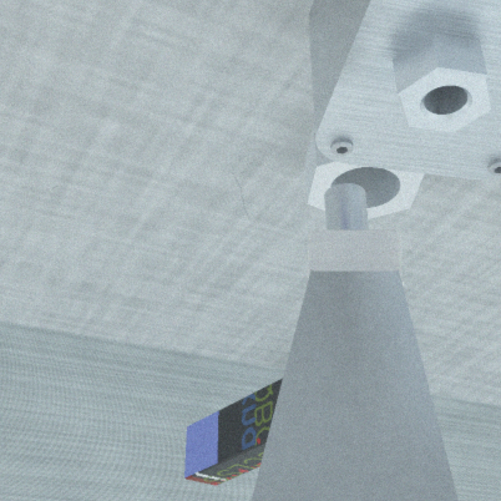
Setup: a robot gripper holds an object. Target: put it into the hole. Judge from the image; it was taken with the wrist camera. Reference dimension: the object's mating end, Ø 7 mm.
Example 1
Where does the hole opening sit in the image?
[446, 103]
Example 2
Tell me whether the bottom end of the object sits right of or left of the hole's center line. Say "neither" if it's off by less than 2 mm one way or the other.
left
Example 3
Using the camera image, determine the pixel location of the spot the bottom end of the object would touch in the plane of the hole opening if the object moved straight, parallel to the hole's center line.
[341, 158]
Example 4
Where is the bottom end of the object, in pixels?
[344, 194]
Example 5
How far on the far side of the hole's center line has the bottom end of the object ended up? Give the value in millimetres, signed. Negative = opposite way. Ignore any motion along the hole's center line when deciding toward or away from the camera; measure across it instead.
+10.9
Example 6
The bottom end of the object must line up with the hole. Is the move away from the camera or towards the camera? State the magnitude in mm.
10.9 mm towards
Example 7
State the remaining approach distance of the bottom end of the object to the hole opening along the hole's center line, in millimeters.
7.9 mm
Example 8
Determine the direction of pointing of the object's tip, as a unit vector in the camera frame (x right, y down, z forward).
[-0.08, -0.80, 0.59]
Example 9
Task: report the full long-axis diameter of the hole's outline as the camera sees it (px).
45
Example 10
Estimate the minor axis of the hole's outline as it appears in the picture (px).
29
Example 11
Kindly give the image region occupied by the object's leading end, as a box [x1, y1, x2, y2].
[324, 183, 365, 206]
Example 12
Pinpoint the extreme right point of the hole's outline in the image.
[468, 100]
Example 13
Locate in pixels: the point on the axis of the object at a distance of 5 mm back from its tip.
[347, 220]
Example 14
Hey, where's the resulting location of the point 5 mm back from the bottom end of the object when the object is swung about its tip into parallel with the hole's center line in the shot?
[346, 219]
